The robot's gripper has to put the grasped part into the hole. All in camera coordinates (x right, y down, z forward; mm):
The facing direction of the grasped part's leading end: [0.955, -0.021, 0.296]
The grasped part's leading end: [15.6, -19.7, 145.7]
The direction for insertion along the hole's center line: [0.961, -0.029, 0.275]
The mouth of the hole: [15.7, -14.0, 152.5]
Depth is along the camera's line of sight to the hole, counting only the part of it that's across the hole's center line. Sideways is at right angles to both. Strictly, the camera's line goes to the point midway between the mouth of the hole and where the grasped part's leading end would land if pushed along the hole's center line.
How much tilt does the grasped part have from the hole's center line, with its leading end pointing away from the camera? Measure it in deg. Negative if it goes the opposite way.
1.2
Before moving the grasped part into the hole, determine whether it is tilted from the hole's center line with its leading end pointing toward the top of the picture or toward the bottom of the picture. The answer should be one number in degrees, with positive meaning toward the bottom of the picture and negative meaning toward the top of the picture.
0.6
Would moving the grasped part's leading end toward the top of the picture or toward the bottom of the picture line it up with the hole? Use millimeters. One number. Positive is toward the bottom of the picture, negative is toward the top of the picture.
6
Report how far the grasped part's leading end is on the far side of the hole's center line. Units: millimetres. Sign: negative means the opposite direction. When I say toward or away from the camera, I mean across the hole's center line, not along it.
-6
